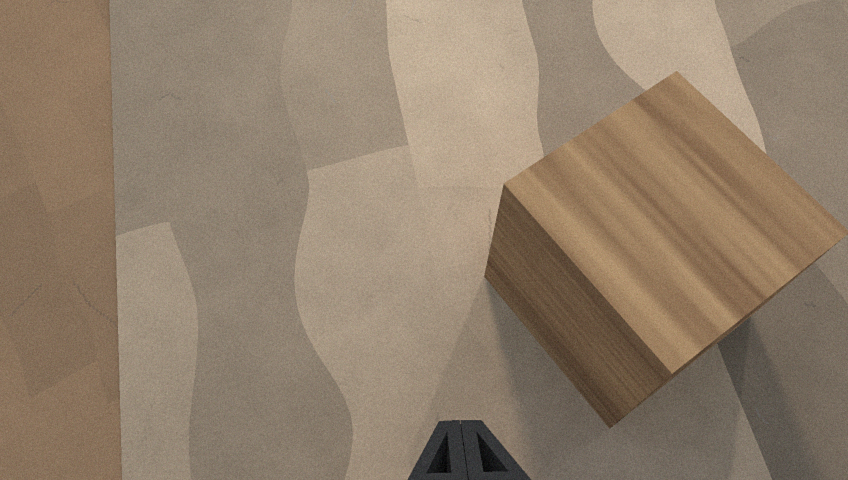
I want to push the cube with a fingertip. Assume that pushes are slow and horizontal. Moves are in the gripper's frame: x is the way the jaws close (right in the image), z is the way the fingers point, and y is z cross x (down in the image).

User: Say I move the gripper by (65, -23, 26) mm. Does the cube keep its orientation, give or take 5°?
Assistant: No.

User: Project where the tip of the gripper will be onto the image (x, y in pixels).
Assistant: (730, 279)

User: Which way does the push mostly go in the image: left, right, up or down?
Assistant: right

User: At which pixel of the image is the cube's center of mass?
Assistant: (641, 257)

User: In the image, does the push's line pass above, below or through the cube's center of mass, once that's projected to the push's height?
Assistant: Below it

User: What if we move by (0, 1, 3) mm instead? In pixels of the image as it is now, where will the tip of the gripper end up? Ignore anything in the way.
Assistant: (458, 433)

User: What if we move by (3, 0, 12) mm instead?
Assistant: (469, 403)

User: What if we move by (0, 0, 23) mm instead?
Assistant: (453, 377)
